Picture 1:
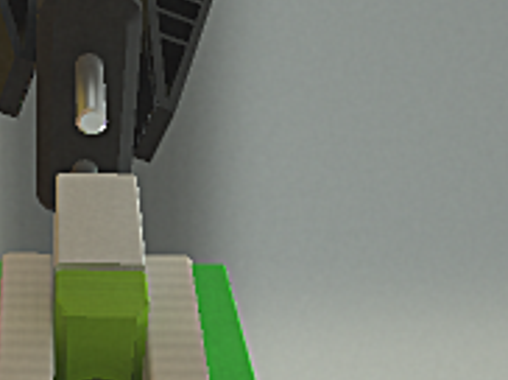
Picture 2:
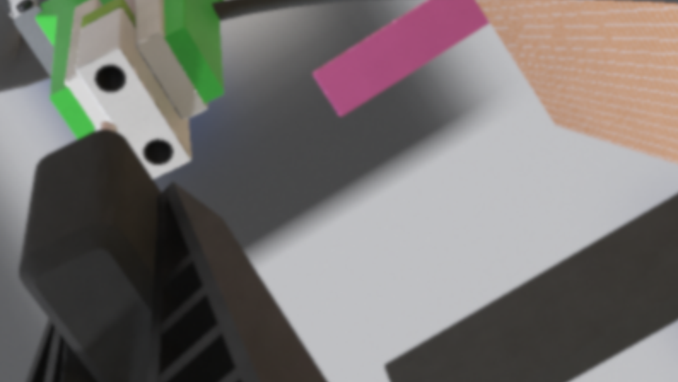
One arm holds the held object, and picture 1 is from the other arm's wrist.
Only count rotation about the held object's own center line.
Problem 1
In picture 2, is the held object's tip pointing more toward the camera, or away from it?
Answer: Away
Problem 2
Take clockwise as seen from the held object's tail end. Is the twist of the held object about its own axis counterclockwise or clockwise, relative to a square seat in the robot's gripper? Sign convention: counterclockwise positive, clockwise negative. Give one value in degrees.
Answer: -19.6
